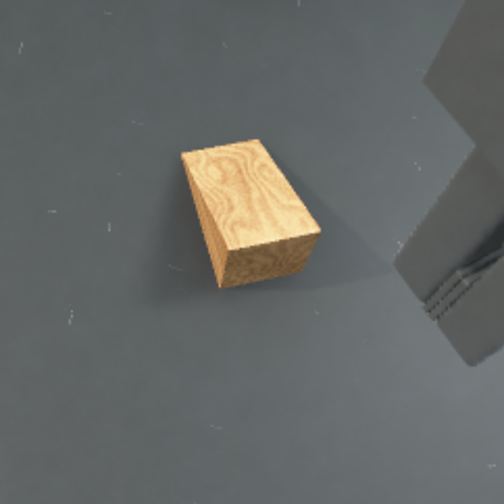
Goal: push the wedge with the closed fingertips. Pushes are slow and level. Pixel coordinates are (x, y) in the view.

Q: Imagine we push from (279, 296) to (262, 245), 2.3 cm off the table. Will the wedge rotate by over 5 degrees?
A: No
